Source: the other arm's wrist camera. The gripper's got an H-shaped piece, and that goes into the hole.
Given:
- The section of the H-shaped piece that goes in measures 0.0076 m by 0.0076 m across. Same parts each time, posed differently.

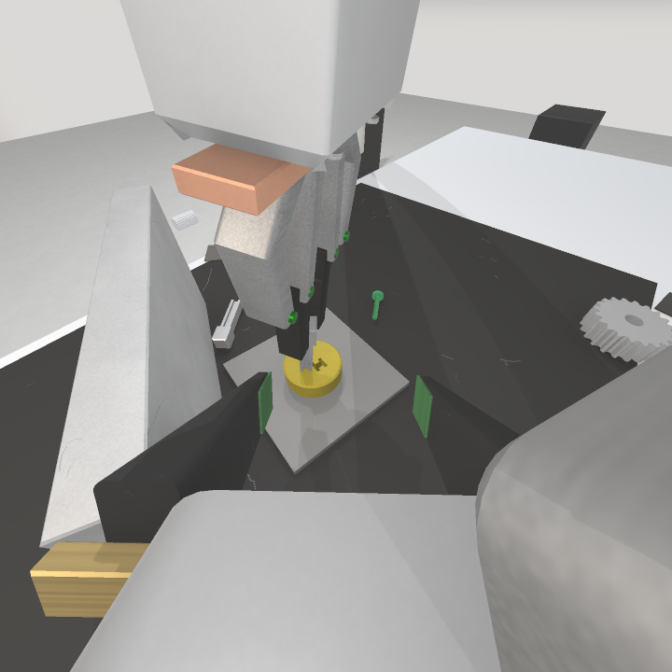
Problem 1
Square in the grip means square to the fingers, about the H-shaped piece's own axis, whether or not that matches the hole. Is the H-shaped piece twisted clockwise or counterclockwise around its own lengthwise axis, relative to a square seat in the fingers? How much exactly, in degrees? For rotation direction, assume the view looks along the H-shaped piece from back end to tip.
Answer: Counterclockwise, 24.0 degrees
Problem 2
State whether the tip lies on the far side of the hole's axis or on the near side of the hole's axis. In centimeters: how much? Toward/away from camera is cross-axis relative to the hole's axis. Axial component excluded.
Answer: Near side, 0.05 cm
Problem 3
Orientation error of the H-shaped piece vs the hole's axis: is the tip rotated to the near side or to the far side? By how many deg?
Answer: Far side, 5.7 degrees
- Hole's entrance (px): [319, 364]
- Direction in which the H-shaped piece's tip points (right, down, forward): [-0.09, 0.58, 0.81]
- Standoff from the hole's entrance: 0.08 cm

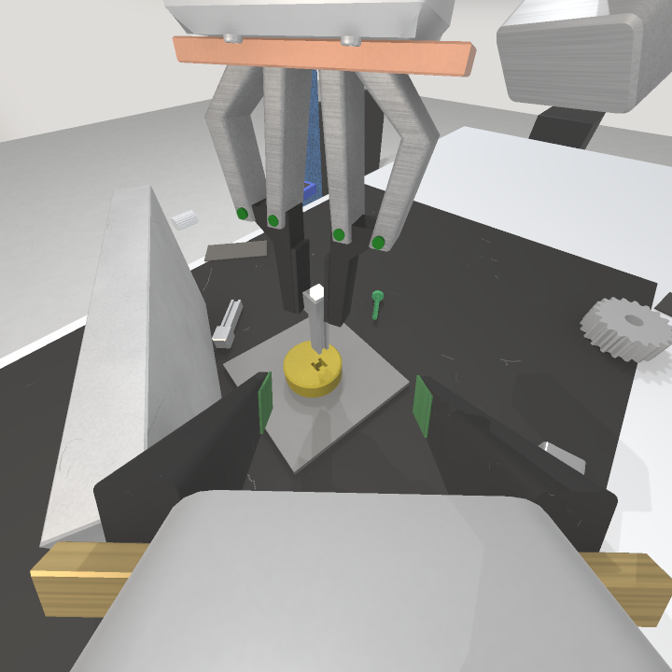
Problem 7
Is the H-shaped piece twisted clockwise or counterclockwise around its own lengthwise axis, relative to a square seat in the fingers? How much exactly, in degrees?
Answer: Clockwise, 26.3 degrees
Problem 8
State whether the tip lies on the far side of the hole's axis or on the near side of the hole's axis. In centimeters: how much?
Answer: Far side, 0.11 cm
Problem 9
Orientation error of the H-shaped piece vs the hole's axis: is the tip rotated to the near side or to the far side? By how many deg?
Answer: Far side, 1.2 degrees
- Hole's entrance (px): [319, 364]
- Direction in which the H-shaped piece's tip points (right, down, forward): [-0.01, 0.64, 0.77]
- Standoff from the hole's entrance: 1.58 cm

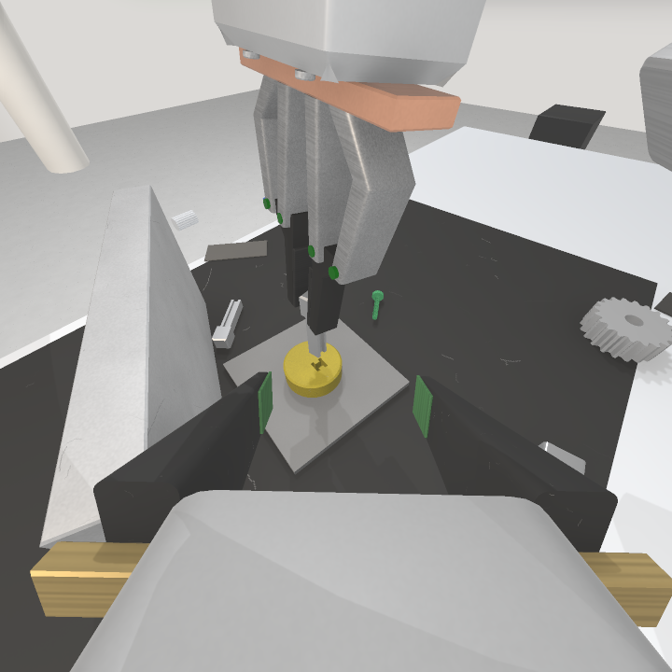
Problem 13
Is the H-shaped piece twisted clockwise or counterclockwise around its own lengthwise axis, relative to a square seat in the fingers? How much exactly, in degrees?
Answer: Counterclockwise, 21.6 degrees
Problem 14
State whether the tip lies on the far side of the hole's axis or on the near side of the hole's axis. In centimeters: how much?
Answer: Far side, 0.18 cm
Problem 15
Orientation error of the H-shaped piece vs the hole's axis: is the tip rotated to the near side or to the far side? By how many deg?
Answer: Near side, 2.7 degrees
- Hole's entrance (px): [319, 364]
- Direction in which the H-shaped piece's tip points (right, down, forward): [0.00, 0.69, 0.72]
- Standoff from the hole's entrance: 1.14 cm

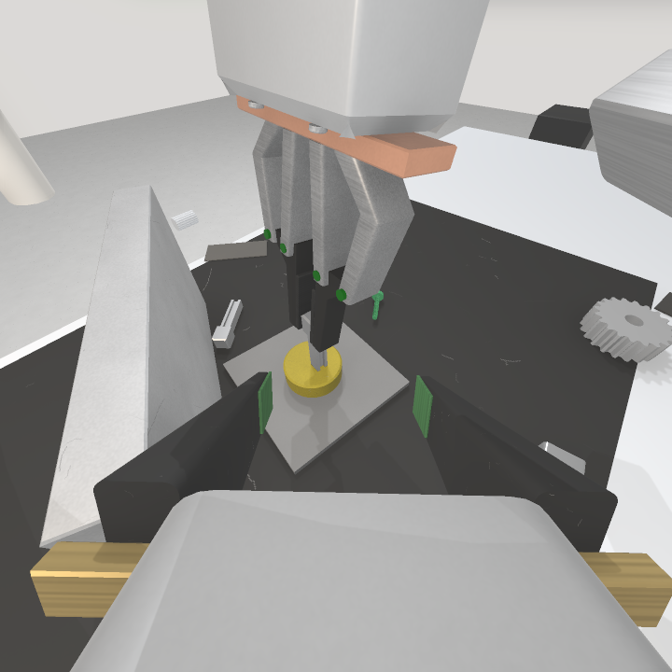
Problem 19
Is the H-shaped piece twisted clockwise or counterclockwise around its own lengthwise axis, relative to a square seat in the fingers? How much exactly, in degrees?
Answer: 0.0 degrees
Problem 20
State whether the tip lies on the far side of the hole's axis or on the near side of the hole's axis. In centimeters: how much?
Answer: 0.00 cm
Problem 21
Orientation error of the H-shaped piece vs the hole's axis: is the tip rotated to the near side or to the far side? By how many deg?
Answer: 0.0 degrees
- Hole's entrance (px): [319, 364]
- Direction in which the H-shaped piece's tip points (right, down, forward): [0.01, 0.65, 0.76]
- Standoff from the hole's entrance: 0.01 cm

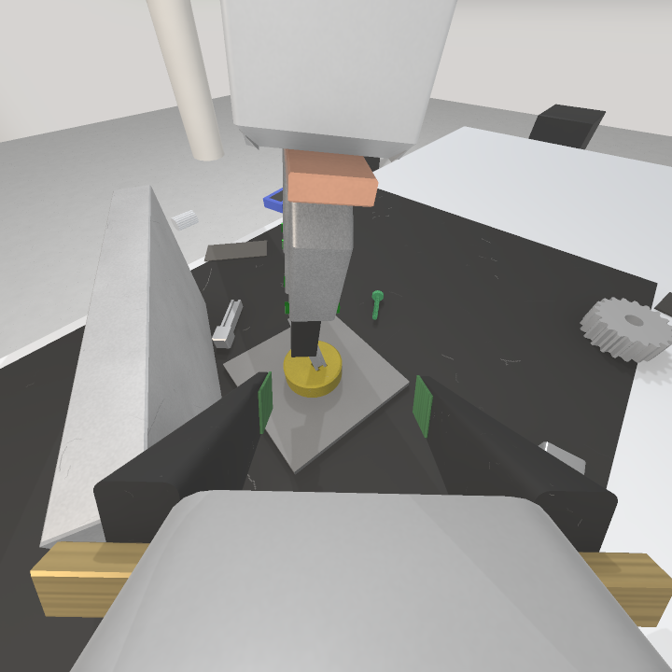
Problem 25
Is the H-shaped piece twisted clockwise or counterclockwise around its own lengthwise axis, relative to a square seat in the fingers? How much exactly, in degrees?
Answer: Counterclockwise, 14.8 degrees
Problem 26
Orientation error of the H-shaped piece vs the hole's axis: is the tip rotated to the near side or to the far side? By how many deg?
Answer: Far side, 3.3 degrees
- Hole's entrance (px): [319, 364]
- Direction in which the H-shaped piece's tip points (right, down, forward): [0.19, 0.58, 0.79]
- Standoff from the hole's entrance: 0.09 cm

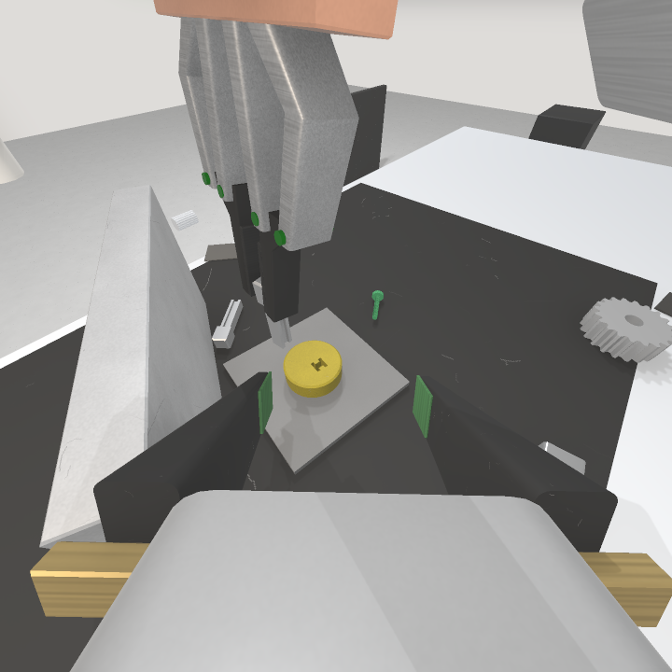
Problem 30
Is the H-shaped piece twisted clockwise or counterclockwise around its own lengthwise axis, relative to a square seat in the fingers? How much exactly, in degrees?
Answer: Counterclockwise, 15.2 degrees
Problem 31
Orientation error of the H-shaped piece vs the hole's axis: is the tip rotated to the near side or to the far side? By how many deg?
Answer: 0.0 degrees
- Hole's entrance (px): [319, 364]
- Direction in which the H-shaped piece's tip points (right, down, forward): [0.01, 0.65, 0.76]
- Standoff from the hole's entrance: 2.54 cm

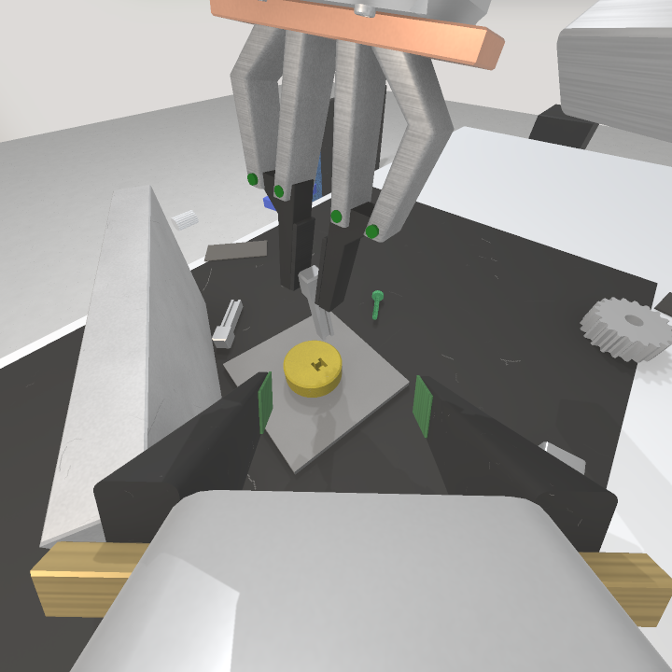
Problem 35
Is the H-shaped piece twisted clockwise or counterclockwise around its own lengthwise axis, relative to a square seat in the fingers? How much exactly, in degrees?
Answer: Clockwise, 20.4 degrees
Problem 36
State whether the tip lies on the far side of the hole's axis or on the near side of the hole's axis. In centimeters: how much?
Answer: Far side, 0.55 cm
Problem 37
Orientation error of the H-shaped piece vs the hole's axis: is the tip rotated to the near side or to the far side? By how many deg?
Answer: Near side, 2.6 degrees
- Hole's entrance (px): [319, 364]
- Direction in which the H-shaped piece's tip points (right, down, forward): [0.14, 0.67, 0.73]
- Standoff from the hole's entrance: 2.25 cm

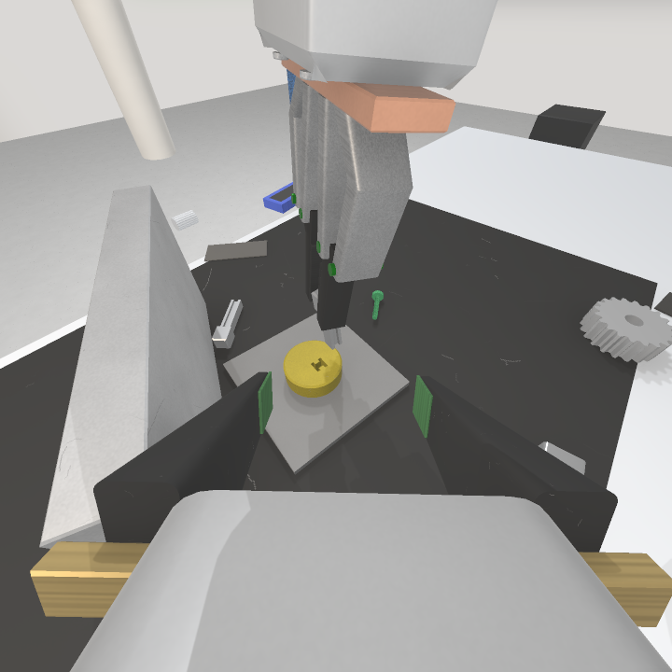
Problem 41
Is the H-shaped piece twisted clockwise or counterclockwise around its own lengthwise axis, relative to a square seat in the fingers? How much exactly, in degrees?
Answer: Counterclockwise, 19.4 degrees
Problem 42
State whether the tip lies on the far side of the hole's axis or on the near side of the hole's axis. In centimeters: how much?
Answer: Far side, 0.82 cm
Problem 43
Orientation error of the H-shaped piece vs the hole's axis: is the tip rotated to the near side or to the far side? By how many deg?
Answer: Far side, 2.9 degrees
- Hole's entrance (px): [319, 364]
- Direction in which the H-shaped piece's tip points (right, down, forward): [0.09, 0.61, 0.79]
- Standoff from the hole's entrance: 1.10 cm
